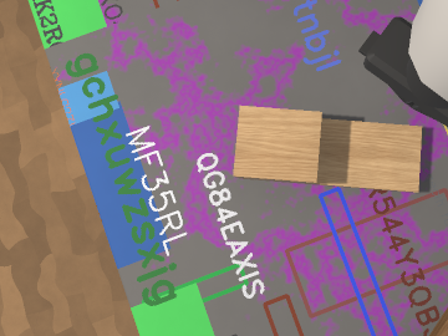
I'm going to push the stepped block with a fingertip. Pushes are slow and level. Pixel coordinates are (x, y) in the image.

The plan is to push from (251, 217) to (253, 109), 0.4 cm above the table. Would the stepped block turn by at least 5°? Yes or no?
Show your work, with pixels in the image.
In the image, it goes mostly up.
The center of mass is at (306, 149).
The push's line passes left of the center of mass.
Pushing up, left of the center of mass, turns it clockwise.
Answer: Yes
